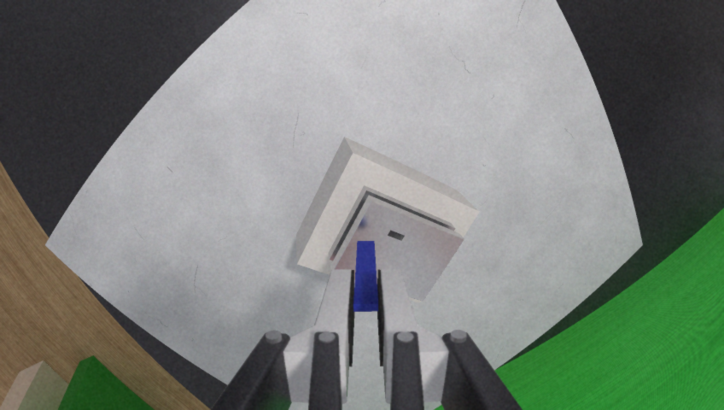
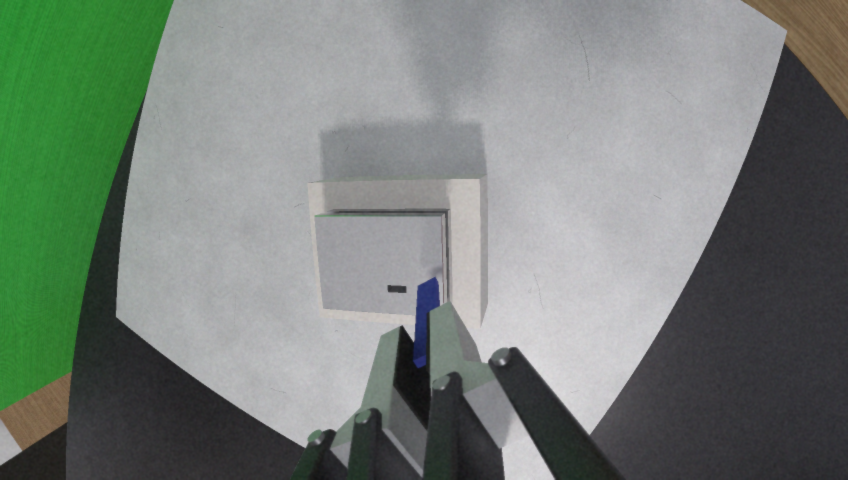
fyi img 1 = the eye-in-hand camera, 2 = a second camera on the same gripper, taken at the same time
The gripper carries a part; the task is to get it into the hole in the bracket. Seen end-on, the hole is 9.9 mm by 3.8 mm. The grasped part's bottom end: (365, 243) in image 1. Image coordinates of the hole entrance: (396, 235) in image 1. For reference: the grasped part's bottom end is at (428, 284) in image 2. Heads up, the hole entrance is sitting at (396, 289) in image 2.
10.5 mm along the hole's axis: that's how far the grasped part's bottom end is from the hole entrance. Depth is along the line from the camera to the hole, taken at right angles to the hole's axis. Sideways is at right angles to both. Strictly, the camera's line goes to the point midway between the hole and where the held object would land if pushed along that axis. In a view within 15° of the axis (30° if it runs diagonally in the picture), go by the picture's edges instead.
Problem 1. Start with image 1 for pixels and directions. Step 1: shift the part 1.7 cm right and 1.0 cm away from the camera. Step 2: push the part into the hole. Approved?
Not yet. Tilt the part's rear end 6° right and 12° away from the camera, pivoting on its tip. Roll it 27° clockwise, as seen from its rear end. Then make that move, and push it straight in.
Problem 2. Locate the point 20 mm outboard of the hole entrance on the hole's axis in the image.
(405, 253)
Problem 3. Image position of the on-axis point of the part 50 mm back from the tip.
(365, 287)
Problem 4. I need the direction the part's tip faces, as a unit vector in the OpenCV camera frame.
[0.00, -0.27, 0.96]
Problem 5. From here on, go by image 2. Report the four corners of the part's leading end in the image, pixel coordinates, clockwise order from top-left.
(417, 285), (435, 276), (438, 282), (421, 291)
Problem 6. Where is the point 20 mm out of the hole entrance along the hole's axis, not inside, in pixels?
(384, 302)
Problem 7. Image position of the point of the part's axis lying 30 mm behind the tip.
(428, 311)
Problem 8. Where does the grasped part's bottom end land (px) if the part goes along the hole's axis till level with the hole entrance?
(433, 277)
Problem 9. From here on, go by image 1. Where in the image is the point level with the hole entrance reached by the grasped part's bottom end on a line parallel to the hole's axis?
(362, 234)
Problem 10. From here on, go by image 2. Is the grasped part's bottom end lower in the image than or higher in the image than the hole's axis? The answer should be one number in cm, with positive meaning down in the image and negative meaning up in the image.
-0.8
